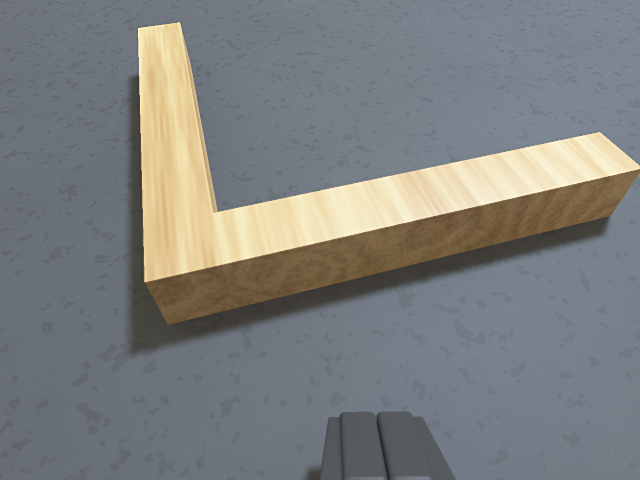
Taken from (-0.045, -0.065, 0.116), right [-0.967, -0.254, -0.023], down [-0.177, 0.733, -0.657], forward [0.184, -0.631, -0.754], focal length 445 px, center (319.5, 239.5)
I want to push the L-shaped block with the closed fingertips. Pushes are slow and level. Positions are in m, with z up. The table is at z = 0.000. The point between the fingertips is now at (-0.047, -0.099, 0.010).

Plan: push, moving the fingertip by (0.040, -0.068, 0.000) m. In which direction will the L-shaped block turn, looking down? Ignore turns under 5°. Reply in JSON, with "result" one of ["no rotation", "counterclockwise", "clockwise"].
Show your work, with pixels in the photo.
The push goes from (375, 438) to (293, 204).
In the photo, it goes mostly up.
The center of mass is at (279, 168).
The push's line passes through the center of mass.
Pushing up, through the center of mass, slides it with almost no turn.
Answer: {"result": "no rotation"}
